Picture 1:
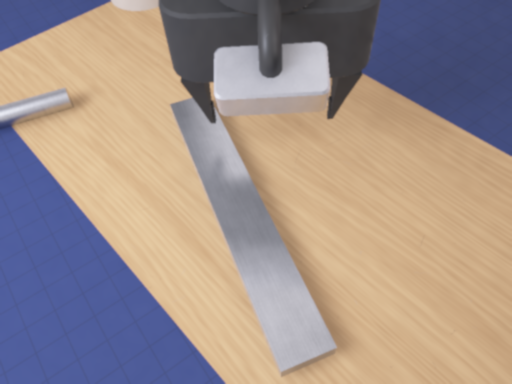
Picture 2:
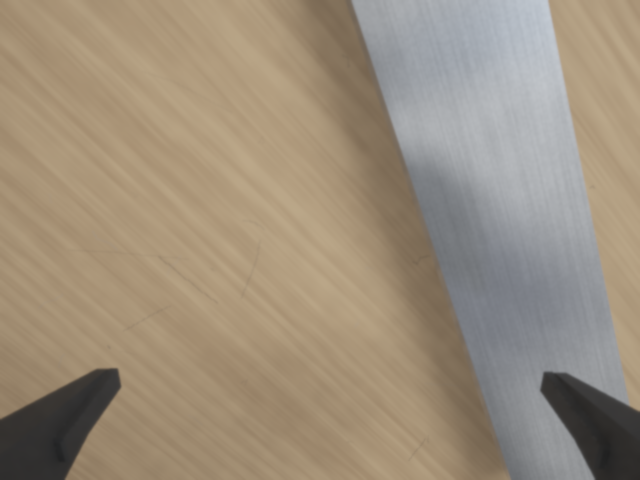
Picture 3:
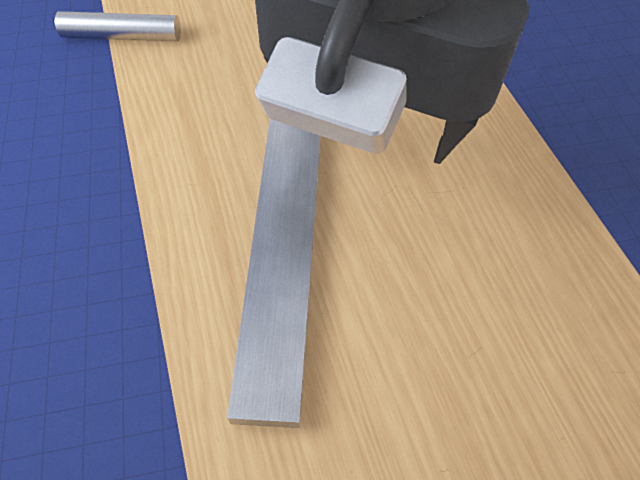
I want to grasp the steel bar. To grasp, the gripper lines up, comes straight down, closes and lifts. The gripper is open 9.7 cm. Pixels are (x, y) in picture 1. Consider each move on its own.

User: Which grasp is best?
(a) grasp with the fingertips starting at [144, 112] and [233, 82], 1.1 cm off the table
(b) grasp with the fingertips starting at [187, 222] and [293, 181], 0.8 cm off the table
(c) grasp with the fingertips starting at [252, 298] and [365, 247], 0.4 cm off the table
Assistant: (b)
